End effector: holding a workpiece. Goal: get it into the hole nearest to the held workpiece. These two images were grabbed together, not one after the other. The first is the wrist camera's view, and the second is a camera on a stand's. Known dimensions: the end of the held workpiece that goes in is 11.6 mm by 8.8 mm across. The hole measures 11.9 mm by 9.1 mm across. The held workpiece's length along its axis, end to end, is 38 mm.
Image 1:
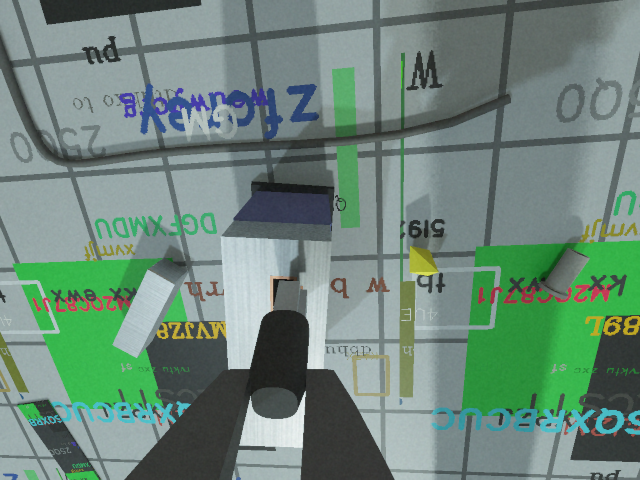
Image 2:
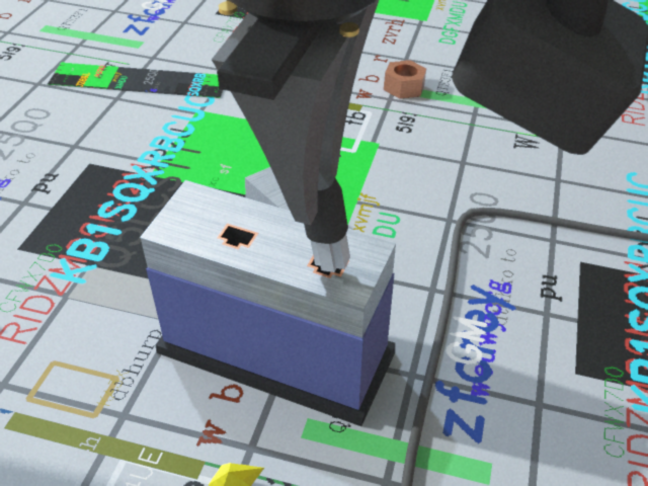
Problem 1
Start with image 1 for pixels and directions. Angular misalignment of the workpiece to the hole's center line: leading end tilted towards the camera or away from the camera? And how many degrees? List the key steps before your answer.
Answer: If it were straight, the workpiece would be seen about 30° from end-on
It's seen about 39° from end-on
Its back end leans 39 - 30 = 9° away from the camera, so its leading end points towards the camera
Final answer: towards, 9°

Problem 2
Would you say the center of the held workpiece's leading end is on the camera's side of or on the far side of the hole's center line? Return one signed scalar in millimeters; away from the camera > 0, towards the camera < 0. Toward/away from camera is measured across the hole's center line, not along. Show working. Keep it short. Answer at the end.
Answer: Image 1: leading end at (290, 294), hole at (283, 294)
Image 2: leading end at (333, 261), hole at (328, 263)
Let g be the gap along the axis, d the offset away from image 1's camera, and s the offset to the right in image 1
s ≈ 2.4 mm
In image 1 it looks -0.3 mm out along the axis: 0.5 g + 0.86 d - 0.02 s = -0.3
In image 2 it looks 1.8 mm across the axis (right is positive): -0.86 d - 0.5 s = 1.8
Solving: g = 5.5 mm, d = -3.5 mm
Final answer: -3.5

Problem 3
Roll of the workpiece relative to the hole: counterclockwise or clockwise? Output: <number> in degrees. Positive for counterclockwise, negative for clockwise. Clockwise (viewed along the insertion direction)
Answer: 3
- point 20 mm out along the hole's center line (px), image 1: (276, 329)
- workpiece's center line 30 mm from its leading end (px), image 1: (279, 372)
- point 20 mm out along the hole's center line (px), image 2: (328, 226)
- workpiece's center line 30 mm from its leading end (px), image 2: (321, 199)
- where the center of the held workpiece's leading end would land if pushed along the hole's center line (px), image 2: (332, 270)
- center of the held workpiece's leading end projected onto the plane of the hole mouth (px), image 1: (291, 286)
